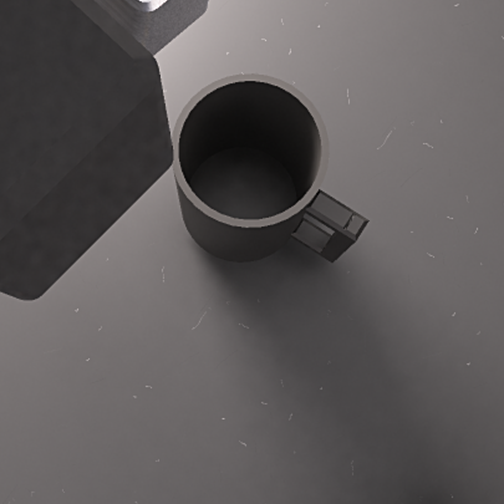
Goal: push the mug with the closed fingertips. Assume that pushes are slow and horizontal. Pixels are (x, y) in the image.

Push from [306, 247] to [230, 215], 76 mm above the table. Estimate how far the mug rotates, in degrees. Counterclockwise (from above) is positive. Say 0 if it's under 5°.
-32
